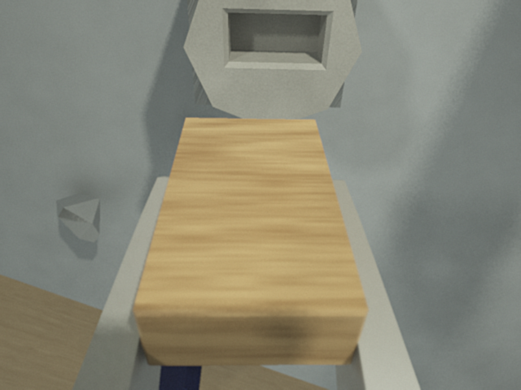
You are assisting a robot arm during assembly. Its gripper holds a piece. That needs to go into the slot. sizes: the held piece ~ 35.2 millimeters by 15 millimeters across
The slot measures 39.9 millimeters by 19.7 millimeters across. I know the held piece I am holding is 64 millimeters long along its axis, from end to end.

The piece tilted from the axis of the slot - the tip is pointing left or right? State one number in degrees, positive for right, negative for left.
-1
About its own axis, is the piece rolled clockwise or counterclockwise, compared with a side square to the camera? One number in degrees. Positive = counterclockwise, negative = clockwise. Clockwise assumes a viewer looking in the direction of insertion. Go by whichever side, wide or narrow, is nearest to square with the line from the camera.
-1
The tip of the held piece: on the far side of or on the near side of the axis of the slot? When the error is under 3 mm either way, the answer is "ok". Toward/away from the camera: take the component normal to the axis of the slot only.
Far side
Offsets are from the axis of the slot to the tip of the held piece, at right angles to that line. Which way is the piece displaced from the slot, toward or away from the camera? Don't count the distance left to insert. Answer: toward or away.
away
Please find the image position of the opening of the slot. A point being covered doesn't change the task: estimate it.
[276, 40]
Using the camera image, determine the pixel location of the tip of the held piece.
[250, 141]
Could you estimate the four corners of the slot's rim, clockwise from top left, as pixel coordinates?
[227, 13], [328, 16], [322, 65], [228, 63]
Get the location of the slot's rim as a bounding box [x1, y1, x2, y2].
[227, 13, 328, 65]
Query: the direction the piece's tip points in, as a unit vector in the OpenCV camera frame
[-0.02, -0.61, 0.79]
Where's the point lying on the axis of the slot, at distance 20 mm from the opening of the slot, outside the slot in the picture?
[278, 56]
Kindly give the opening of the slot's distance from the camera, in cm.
17.7 cm
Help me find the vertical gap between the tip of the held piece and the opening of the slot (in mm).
69.9 mm
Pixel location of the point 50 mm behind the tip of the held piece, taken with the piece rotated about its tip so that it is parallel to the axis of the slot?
[247, 276]
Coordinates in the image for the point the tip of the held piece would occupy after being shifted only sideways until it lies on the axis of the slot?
[286, 117]
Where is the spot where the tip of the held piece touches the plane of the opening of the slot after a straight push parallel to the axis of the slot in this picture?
[252, 58]
